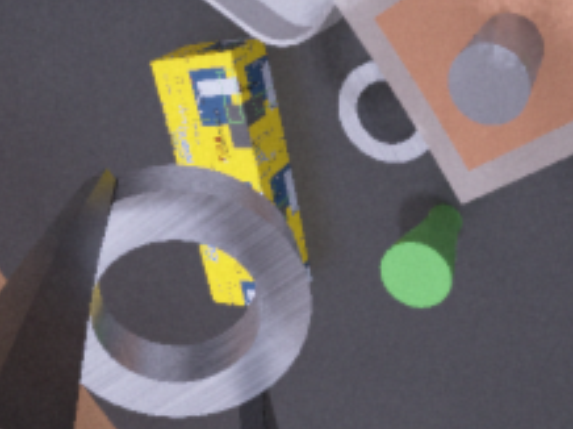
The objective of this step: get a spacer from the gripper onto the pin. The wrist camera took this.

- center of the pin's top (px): (488, 85)
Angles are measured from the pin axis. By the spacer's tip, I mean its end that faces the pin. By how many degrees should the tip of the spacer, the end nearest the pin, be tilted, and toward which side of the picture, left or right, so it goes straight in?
33° to the right
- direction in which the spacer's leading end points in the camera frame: [0.01, -0.44, 0.90]
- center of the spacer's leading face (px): (176, 281)
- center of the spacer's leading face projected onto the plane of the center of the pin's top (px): (340, 131)
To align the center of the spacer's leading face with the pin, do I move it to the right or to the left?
right
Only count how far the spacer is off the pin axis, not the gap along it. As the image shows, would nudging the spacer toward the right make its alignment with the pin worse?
No
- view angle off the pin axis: 19°
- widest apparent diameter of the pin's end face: 85 px
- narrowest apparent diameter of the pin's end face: 78 px
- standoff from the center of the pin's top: 86.1 mm
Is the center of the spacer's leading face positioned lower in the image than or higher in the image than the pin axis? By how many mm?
25.0 mm lower
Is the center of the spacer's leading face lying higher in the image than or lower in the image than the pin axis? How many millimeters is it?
25.0 mm lower
